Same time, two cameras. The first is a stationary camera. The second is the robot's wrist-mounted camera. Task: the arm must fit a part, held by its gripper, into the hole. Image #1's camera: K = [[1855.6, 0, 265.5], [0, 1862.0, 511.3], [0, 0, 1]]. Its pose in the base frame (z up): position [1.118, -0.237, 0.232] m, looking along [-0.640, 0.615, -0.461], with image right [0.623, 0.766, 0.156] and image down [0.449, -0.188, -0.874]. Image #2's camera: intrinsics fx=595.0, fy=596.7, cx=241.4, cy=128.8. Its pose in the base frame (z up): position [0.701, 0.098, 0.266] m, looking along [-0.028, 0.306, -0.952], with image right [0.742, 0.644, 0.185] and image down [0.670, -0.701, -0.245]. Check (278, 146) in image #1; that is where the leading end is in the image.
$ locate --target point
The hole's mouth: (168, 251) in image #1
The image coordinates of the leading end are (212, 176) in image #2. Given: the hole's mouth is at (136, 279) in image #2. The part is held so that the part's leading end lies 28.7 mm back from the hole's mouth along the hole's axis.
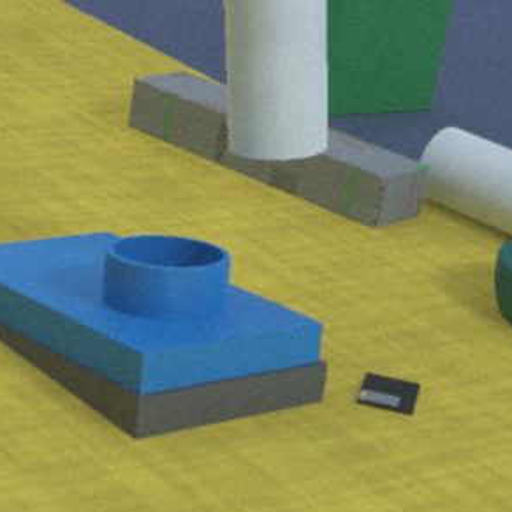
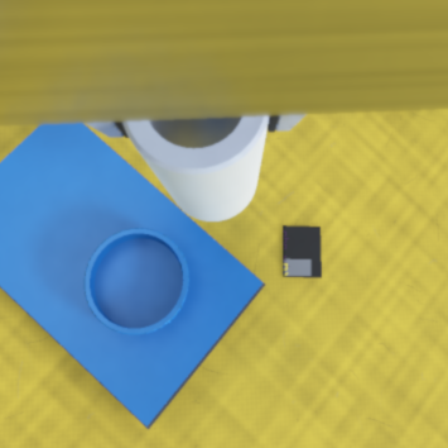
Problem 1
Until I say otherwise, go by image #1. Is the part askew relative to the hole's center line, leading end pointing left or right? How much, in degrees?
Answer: right, 6.1 degrees
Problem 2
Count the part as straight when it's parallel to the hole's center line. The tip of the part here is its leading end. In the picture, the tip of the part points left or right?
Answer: right
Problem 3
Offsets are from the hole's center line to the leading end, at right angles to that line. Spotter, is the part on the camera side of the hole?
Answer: No
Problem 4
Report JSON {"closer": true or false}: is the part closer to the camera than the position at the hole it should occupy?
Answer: {"closer": false}
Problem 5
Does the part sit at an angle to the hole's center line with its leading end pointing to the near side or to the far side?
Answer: far side
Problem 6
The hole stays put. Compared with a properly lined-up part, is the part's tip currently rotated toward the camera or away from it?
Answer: The tip is rotated 2.7° away from the camera.
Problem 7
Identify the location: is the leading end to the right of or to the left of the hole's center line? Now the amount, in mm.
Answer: right, 31.2 mm
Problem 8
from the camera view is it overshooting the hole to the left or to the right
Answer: to the right
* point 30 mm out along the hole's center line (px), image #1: (174, 152)
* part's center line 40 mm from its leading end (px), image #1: (275, 15)
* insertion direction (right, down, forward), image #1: [-0.09, 0.92, 0.39]
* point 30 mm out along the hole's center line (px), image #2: (130, 272)
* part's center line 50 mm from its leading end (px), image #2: (205, 142)
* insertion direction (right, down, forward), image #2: [-0.10, 0.32, 0.94]
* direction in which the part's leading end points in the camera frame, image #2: [-0.01, 0.26, 0.97]
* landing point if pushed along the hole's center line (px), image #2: (208, 194)
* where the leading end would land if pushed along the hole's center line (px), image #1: (270, 237)
